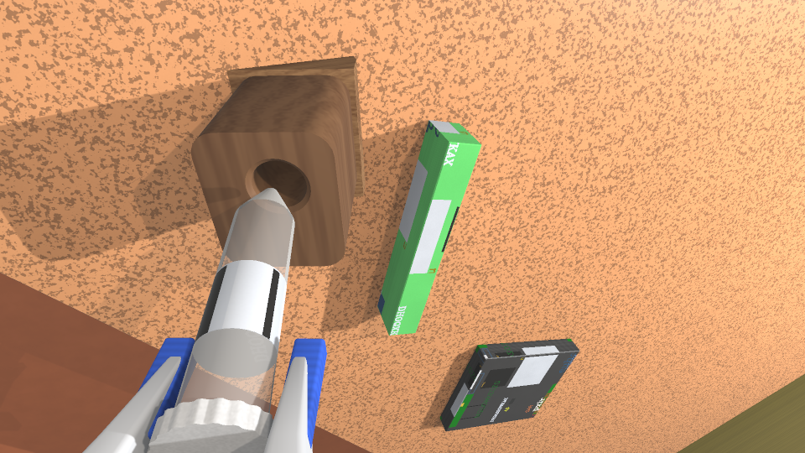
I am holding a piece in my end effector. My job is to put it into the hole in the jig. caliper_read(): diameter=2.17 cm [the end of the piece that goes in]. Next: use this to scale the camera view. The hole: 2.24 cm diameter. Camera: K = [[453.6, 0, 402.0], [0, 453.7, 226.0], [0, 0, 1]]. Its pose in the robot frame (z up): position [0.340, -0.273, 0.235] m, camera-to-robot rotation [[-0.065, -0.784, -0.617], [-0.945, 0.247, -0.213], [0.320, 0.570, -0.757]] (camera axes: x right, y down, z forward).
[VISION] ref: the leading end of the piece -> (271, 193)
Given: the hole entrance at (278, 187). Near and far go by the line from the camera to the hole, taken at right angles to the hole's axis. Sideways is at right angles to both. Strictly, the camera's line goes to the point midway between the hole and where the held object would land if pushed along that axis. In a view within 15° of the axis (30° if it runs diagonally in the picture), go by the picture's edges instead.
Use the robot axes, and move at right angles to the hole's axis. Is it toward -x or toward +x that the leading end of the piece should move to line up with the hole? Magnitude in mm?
0.3 mm +x
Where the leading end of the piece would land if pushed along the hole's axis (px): (273, 188)
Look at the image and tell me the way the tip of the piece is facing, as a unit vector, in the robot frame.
[0.01, -0.22, -0.97]
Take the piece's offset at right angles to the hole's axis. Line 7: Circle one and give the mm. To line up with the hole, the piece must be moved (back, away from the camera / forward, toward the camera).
Forward, toward the camera, 1.3 mm
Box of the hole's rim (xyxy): [250, 163, 306, 209]
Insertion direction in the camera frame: [0.00, -0.60, 0.80]
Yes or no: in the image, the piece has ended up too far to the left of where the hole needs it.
Yes
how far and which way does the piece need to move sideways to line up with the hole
1.7 mm right
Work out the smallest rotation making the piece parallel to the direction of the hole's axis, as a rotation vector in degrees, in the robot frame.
[-6, 2, 0]
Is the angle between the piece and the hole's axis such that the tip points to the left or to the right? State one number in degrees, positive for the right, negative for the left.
-6
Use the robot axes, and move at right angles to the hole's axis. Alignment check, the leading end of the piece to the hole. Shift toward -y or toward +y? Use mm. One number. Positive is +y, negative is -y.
-2.0
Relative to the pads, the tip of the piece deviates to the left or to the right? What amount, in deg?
6° left
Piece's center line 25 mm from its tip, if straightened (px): (254, 231)
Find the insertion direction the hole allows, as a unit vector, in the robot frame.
[-0.02, -0.32, -0.95]
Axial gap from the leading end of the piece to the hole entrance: 3.8 mm
